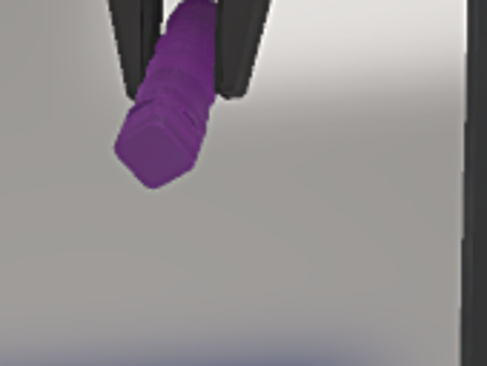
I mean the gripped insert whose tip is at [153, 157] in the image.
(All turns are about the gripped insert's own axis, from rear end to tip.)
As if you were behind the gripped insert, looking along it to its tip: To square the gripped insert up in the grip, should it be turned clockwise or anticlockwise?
Anticlockwise

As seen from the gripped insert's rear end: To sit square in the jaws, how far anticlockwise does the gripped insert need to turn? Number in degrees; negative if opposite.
+25.9

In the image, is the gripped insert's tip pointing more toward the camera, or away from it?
Toward
